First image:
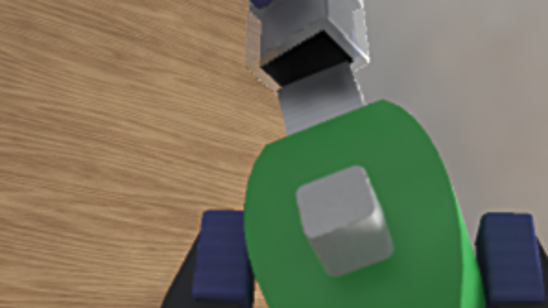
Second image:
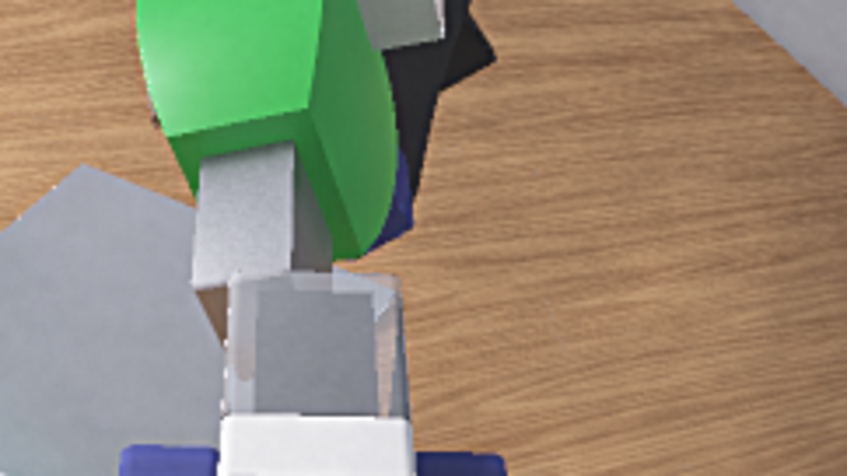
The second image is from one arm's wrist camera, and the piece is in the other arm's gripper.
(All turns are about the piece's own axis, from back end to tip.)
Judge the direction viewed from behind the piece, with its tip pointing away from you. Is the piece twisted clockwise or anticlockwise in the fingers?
anticlockwise

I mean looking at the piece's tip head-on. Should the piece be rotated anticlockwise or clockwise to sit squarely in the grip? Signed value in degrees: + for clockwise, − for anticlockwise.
-18.9

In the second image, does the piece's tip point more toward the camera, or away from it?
toward

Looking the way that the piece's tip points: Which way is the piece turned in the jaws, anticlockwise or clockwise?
anticlockwise

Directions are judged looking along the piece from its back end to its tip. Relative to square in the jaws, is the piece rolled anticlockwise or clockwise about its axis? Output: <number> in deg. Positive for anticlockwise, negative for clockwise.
18.9
